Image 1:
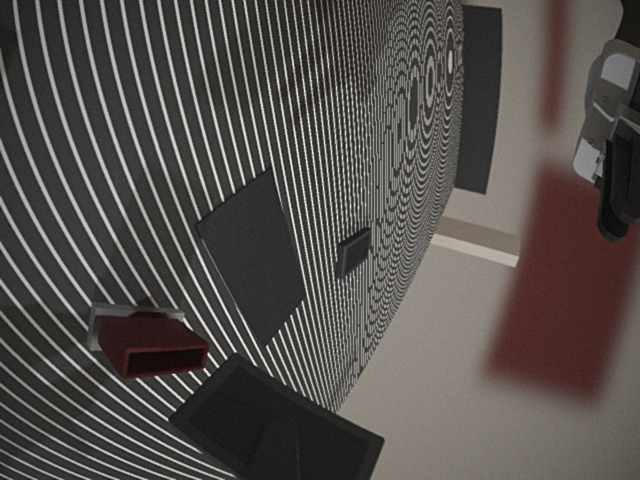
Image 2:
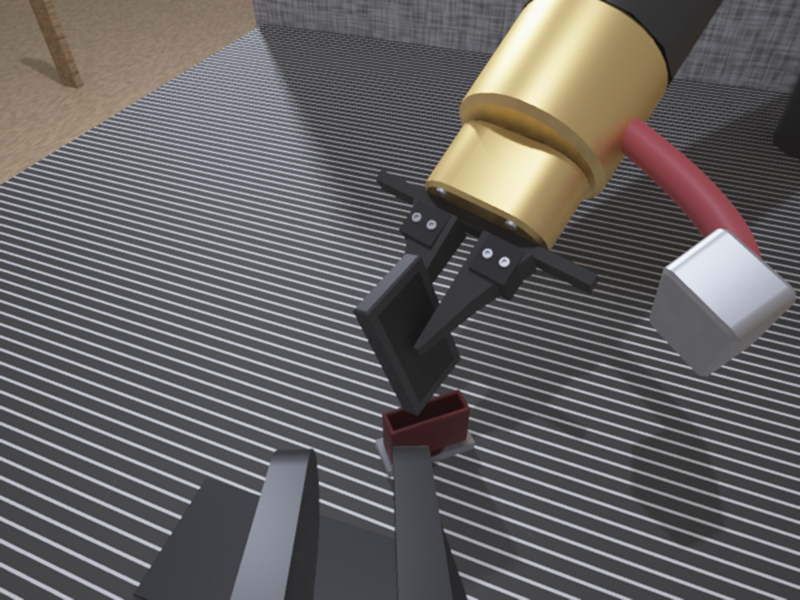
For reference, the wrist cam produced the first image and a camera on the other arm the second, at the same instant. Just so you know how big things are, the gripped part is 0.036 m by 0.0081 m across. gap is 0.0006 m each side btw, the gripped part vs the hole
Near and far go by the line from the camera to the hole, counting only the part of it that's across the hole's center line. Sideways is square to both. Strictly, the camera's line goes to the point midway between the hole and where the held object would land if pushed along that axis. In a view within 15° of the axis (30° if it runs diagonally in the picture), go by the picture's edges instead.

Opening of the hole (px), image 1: [169, 361]
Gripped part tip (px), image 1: [202, 387]
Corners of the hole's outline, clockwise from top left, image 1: [130, 353], [206, 348], [201, 366], [127, 375]
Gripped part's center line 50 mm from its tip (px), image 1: [330, 468]
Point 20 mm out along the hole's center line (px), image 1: [200, 389]
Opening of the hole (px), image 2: [426, 411]
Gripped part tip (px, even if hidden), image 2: [433, 385]
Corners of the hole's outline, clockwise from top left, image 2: [387, 415], [457, 392], [465, 407], [393, 430]
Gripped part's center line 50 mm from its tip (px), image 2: [397, 305]
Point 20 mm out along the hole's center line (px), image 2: [427, 385]
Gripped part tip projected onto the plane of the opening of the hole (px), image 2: [432, 414]
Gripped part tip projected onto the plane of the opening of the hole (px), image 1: [167, 355]

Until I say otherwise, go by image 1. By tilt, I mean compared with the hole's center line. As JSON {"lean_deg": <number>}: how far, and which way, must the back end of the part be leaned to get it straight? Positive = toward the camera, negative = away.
{"lean_deg": 19}

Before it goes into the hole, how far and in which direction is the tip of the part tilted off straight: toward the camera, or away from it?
19° toward the camera

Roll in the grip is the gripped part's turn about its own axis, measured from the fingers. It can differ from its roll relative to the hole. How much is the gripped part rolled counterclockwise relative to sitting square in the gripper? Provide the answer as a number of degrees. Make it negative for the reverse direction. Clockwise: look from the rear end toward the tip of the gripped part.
3

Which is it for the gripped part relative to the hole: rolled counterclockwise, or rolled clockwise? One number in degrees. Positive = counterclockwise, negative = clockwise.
32
